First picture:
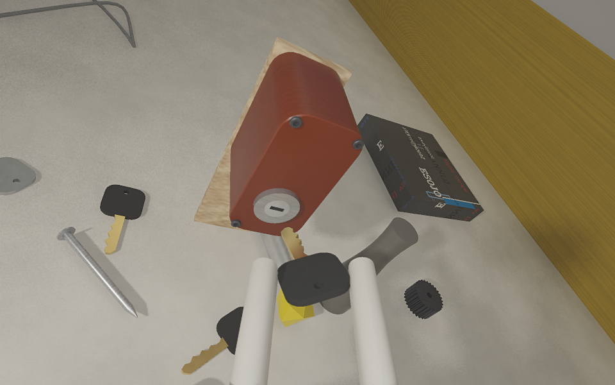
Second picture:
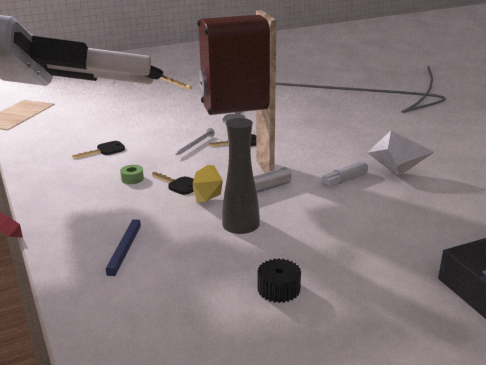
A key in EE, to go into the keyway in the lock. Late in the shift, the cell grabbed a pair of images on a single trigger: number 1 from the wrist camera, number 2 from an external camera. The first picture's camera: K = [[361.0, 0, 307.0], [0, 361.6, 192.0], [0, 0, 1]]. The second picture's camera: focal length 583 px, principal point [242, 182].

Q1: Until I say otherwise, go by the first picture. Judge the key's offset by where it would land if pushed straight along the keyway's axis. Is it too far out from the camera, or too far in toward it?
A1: Too far out from the camera, 4.8 mm.
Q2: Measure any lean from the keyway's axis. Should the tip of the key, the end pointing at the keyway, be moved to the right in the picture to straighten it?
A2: Yes
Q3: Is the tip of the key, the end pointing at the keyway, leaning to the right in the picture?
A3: No
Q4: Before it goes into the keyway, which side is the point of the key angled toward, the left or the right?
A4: It's angled toward the left.
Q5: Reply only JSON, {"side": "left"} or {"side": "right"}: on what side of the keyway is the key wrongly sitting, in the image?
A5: {"side": "right"}
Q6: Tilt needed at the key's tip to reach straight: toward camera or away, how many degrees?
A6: Toward, 25°
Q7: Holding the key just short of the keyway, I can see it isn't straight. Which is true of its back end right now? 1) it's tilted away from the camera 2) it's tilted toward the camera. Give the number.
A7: 2
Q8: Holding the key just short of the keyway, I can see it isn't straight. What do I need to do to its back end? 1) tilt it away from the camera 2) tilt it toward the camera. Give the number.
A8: 1
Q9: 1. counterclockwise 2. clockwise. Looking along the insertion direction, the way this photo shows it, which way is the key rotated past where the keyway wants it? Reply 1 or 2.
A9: 1
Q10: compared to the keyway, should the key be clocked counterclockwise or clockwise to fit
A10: clockwise
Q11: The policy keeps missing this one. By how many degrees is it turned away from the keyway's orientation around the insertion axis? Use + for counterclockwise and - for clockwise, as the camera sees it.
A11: 30°
